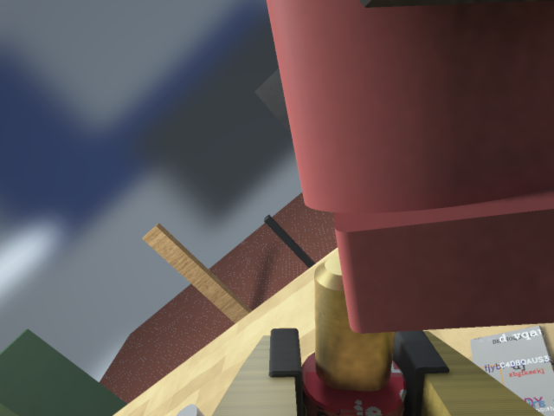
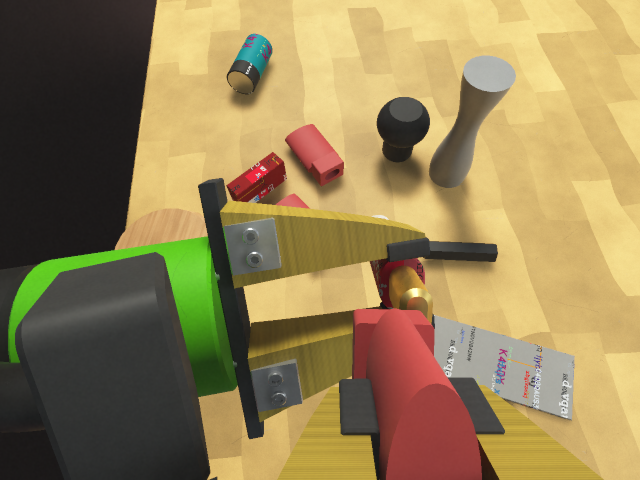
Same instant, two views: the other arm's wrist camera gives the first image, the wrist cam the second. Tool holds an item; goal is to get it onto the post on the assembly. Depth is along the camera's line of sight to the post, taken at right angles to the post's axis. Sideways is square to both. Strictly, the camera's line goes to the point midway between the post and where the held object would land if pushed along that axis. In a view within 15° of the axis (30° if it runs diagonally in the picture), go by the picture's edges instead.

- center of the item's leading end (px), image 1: [434, 279]
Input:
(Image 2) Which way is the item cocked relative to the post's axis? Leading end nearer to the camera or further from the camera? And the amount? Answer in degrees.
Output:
further, 8°
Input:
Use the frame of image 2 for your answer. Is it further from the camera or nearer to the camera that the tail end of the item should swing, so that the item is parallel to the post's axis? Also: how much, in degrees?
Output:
further, 8°
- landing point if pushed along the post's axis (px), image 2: [385, 345]
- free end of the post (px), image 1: [357, 265]
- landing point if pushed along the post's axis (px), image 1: [430, 300]
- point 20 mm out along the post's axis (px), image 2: [431, 345]
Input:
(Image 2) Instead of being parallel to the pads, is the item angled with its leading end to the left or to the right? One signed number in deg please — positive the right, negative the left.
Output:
1
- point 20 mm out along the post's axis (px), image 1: [362, 164]
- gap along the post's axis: 0.004 m
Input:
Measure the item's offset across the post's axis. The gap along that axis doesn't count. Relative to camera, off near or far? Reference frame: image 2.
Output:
Far
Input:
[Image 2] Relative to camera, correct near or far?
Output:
Near
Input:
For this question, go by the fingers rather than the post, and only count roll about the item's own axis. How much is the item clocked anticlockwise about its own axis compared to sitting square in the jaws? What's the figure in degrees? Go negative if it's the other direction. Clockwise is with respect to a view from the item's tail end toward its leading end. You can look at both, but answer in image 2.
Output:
-2
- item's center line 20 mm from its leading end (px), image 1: [430, 157]
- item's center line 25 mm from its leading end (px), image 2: [398, 387]
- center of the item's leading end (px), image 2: [386, 351]
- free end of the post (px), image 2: [416, 314]
